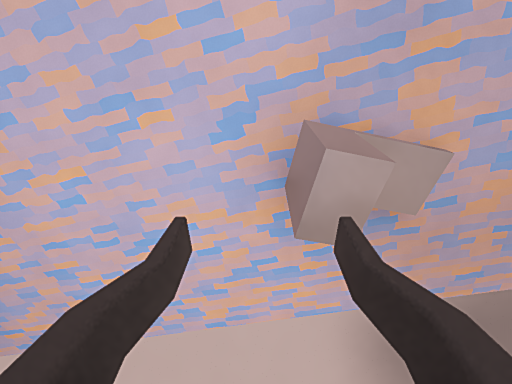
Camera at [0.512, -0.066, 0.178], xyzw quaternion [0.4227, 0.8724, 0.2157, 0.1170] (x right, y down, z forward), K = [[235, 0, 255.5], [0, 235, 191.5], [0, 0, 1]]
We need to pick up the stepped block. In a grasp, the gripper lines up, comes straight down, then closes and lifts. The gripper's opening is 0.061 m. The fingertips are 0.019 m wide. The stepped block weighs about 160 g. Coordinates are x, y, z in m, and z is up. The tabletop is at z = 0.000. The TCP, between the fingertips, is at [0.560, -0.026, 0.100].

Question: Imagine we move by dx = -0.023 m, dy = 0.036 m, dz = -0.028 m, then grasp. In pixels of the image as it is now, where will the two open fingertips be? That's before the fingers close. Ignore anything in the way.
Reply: [284, 208] and [400, 208]

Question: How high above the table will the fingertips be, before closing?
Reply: 0.072 m

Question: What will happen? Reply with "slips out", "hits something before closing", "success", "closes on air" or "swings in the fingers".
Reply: closes on air
